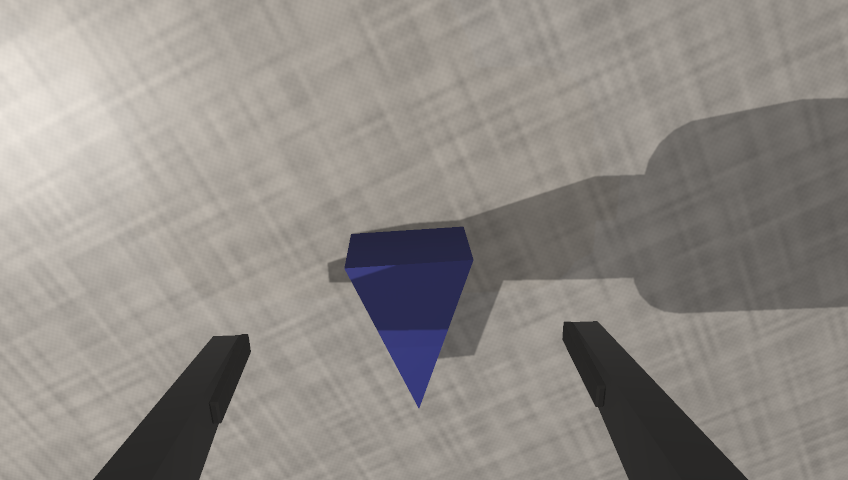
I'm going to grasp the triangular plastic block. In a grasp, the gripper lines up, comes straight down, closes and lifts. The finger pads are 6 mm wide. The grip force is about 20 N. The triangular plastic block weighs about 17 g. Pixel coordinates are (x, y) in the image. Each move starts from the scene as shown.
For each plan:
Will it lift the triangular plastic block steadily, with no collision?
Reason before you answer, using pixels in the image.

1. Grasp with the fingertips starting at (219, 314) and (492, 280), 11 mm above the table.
Way in: clear.
The fingers overlap it by 14 mm from their tips.
Width at the pads: 24 mm
Once gripped, the pads press on it about 20° from head-on.
Weight: about 17 g
Center of mass: (411, 294), 1 mm horizontally from the middle of where it's gripped
The pads can hold that.
Answer: Yes.

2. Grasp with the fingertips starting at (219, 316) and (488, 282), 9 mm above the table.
Way in: clear.
The fingers overlap it by 16 mm from their tips.
Width at the pads: 21 mm
Once gripped, the pads press on it about 20° from head-on.
Weight: about 17 g
Center of mass: (411, 294), 1 mm horizontally from the middle of where it's gripped
The pads can hold that.
Answer: Yes.

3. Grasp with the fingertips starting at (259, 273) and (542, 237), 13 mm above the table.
Way in: clear.
The fingers overlap it by 12 mm from their tips.
Width at the pads: 33 mm
Once gripped, the pads press on it about 10° from head-on.
Weight: about 17 g
Center of mass: (411, 294), 14 mm horizontally from the middle of where it's gripped
The pads can hold that.
Answer: Yes.

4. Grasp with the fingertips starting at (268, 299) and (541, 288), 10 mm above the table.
Way in: clear.
The fingers overlap it by 15 mm from their tips.
Width at the pads: 22 mm
Once gripped, the pads press on it about 20° from head-on.
Weight: about 17 g
Center of mass: (411, 294), 1 mm horizontally from the middle of where it's gripped
The pads can hold that.
Answer: Yes.

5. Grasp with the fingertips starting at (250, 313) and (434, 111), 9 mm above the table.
Way in: clear.
Between the pads: nothing. They close 5 mm to the side of it.
Answer: No.

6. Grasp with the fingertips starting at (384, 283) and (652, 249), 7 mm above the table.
Way in: a finger hits the triangular plastic block at (382, 320).
Answer: No.

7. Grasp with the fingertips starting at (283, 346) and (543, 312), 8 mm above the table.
Way in: clear.
The fingers overlap it by 18 mm from their tips.
Width at the pads: 13 mm
Once gripped, the pads press on it about 20° from head-on.
Weight: about 17 g
Center of mass: (411, 294), 14 mm horizontally from the middle of where it's gripped
The pads can hold that.
Answer: Yes.

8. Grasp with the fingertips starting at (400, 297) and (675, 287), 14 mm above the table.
Way in: a finger hits the triangular plastic block at (399, 323).
Answer: No.
